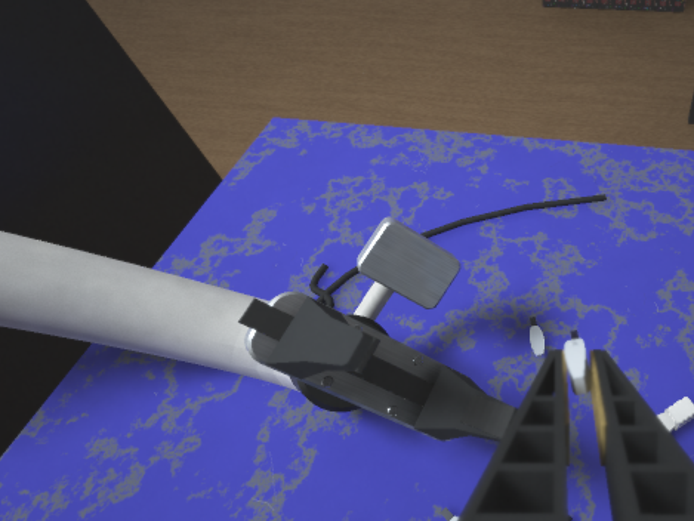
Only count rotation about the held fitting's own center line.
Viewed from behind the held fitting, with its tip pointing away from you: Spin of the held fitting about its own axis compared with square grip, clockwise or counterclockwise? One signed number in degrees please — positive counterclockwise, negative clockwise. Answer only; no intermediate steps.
10.5
